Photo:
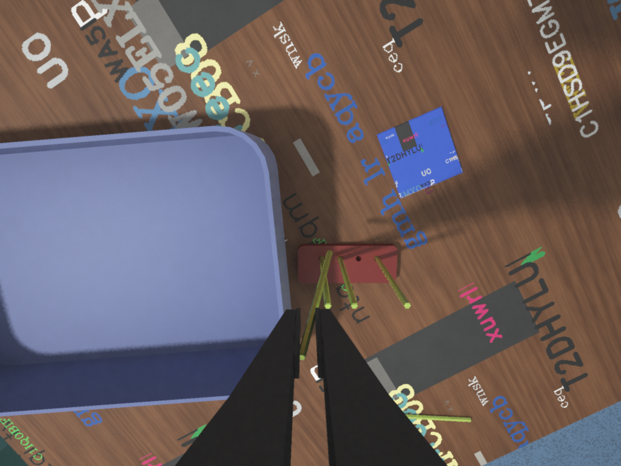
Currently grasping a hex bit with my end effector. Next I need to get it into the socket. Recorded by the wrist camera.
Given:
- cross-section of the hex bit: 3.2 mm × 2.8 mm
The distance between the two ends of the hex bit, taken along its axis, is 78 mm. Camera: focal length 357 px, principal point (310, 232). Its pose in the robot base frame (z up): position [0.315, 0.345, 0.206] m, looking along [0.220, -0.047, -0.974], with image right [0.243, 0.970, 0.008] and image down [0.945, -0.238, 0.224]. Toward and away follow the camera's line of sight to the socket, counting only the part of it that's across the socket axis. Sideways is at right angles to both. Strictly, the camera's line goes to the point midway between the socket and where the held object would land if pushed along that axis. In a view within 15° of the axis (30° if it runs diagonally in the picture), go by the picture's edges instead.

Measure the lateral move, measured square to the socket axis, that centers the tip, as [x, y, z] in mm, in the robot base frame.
[19.6, 17.3, 0.0]

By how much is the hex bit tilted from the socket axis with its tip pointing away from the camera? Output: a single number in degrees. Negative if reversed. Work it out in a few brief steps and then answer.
Tip at (329, 252)
50 mm back along its center line: (314, 309)
If it were straight, that would be at (337, 285)
The difference has a component of 17.3 px away from the camera
At about 2.21 px/mm, that's 17.3 / 2.21 = 7.8 mm
Its back end leans asin(7.8 / 50) = 9° that way, so its tip points toward the camera
Answer: -9

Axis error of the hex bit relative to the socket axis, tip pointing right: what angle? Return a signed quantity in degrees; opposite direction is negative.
+15

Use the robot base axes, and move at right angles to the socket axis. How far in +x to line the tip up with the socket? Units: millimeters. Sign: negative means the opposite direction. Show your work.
Move right ≈ 15.1 mm, along [-0.11, 0.99, 0.00]
Move away from the camera ≈ 21.3 mm, along [0.99, 0.11, 0.00]
x: 15.1 × -0.11 + 21.3 × 0.99 = 19.4 mm
Answer: +19.4

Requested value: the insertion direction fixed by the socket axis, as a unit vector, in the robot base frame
[0.00, 0.00, -1.00]

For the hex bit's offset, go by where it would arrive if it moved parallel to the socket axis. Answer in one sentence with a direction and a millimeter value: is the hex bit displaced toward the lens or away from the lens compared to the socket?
It is displaced 21.3 mm toward the lens.

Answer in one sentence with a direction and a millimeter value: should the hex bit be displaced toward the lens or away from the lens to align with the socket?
It should be displaced 21.3 mm away from the lens.

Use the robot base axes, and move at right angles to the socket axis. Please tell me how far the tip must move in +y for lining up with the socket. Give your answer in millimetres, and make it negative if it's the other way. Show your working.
Move right ≈ 15.1 mm, along [-0.11, 0.99, 0.00]
Move away from the camera ≈ 21.3 mm, along [0.99, 0.11, 0.00]
y: 15.1 × 0.99 + 21.3 × 0.11 = 17.3 mm
Answer: +17.3

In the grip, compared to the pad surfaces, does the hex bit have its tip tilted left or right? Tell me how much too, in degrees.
right, 11°

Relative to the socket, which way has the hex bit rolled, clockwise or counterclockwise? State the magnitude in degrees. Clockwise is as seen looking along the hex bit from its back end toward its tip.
Unclear from this view: probably between 11° clockwise and 39° counterclockwise. A closer look or another angle would help.
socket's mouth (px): (358, 258)
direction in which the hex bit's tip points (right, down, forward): [0.18, -0.45, 0.88]
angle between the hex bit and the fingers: 18°
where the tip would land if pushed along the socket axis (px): (326, 237)
